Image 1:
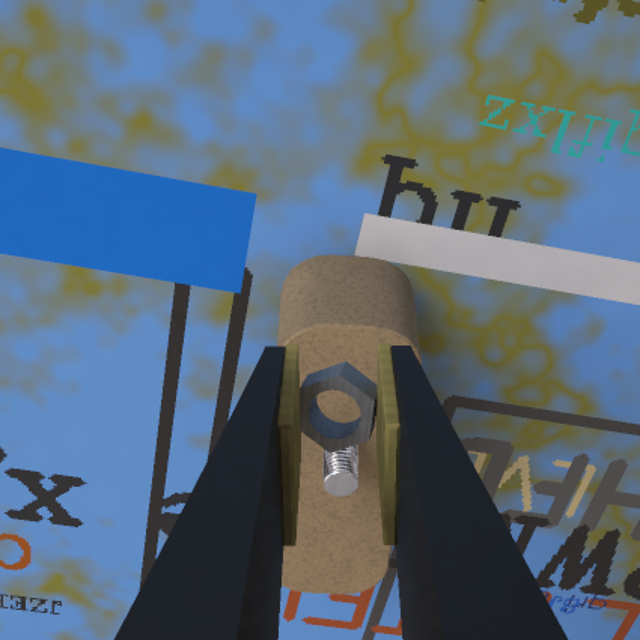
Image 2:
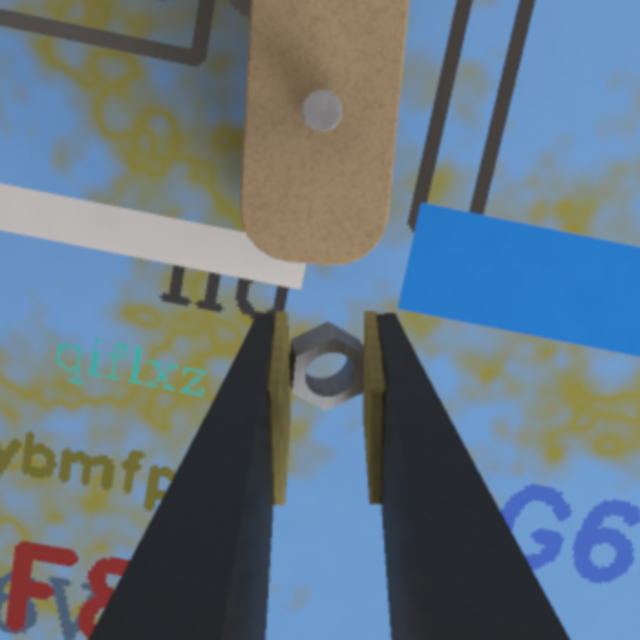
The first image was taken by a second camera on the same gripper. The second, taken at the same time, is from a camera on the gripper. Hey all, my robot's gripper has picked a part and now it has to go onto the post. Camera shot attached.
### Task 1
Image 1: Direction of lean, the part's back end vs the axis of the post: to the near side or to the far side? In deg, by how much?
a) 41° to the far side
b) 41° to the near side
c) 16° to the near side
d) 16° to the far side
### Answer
c

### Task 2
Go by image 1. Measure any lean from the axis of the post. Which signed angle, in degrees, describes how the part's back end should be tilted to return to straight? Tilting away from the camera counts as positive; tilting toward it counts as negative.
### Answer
+16°

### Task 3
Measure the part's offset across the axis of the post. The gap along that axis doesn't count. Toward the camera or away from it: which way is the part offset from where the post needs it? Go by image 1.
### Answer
Toward

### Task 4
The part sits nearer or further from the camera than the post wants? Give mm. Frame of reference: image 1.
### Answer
Nearer, 32 mm.

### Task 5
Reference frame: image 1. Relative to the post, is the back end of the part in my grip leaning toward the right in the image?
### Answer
No

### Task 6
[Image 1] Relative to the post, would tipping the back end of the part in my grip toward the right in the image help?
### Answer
Yes

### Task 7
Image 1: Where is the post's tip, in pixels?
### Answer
(340, 484)

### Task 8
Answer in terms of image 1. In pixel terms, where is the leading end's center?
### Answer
(341, 399)

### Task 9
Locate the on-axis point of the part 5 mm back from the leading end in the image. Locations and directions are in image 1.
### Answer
(334, 414)

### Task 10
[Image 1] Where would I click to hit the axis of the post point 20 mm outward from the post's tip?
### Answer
(341, 576)

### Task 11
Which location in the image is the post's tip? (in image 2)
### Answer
(322, 110)

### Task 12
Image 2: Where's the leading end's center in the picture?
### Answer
(323, 356)

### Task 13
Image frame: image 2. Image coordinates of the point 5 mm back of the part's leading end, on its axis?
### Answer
(330, 374)

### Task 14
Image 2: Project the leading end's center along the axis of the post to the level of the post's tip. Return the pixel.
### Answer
(323, 328)

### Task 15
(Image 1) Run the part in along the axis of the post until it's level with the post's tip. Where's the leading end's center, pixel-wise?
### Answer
(340, 322)

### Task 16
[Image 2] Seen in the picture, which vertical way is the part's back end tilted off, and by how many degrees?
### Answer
Down, 15°

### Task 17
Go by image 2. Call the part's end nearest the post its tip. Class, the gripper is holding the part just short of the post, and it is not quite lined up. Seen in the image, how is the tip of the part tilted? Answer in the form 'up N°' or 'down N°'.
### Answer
up 15°
